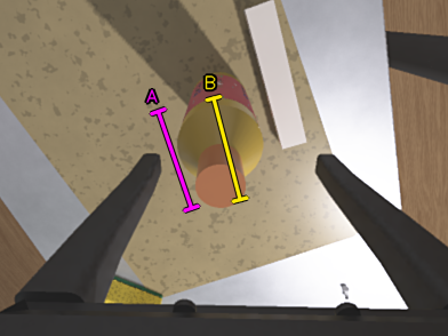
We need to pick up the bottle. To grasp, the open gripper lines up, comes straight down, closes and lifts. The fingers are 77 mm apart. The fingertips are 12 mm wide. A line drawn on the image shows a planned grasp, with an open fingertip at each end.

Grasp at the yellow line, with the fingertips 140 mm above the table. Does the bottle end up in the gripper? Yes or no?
Yes
